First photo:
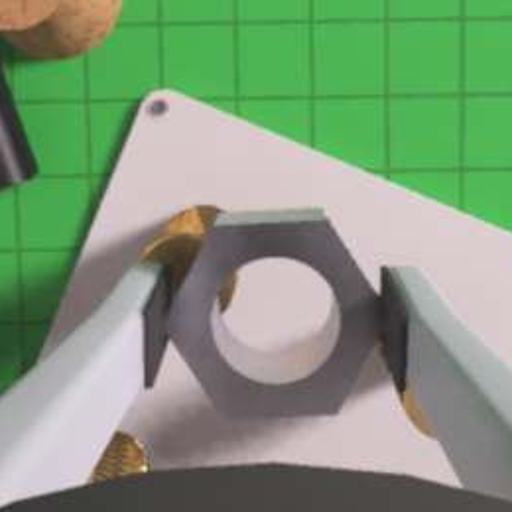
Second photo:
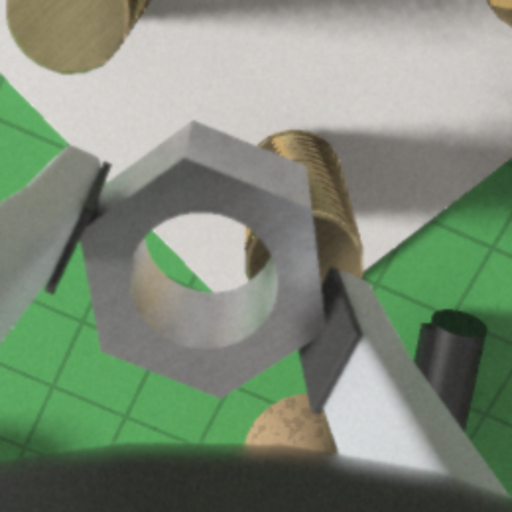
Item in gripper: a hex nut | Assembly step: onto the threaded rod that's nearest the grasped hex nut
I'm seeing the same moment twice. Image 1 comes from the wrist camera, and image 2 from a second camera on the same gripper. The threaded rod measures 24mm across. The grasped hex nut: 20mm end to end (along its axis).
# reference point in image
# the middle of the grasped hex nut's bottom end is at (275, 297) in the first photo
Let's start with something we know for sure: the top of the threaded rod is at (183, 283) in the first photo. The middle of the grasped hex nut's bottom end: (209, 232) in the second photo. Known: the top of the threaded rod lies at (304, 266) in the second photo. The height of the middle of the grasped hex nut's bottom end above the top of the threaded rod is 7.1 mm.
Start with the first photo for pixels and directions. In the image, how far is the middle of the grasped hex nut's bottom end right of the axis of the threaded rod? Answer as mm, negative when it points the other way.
20.8
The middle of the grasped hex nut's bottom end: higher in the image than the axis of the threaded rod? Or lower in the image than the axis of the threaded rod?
Lower
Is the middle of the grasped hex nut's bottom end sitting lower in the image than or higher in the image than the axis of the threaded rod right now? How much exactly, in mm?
Lower, 1.4 mm
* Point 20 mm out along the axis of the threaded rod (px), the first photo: (172, 305)
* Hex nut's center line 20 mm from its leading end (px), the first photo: (275, 320)
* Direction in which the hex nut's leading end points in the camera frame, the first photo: [0.00, -0.07, 1.00]
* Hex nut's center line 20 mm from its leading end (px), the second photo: (203, 281)
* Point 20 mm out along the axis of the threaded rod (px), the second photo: (310, 317)
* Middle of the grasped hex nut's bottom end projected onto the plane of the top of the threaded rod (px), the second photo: (211, 217)
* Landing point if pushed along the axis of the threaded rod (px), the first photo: (275, 289)
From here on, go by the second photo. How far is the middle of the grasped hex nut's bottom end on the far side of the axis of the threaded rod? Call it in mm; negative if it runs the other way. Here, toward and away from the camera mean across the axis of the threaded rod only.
-10.4
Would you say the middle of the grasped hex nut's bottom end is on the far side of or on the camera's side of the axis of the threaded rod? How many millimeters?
Camera's side, 10.4 mm
